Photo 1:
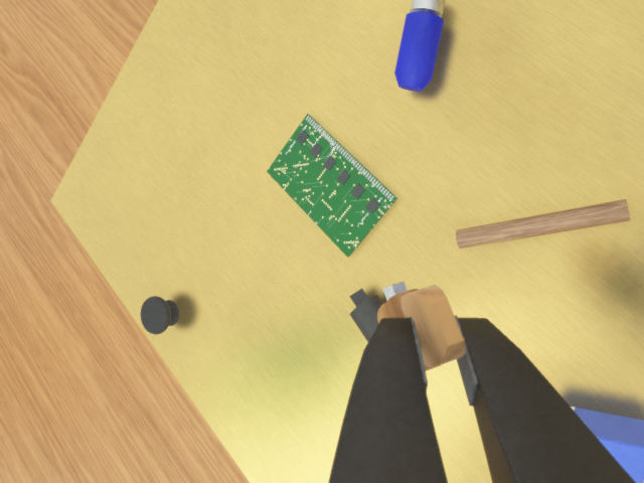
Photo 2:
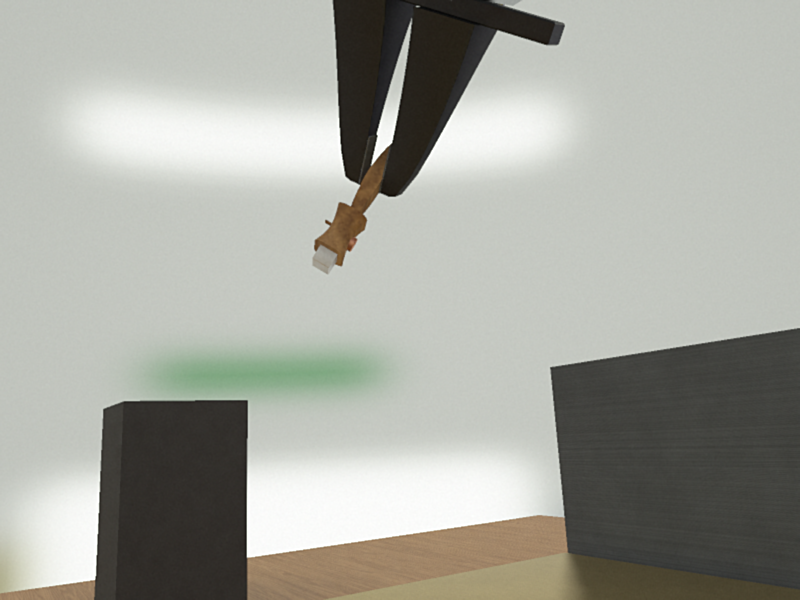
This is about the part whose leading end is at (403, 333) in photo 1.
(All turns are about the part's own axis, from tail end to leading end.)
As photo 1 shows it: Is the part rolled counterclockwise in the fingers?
Yes

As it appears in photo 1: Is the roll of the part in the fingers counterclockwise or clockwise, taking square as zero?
Counterclockwise

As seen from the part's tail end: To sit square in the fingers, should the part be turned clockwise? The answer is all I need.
Yes
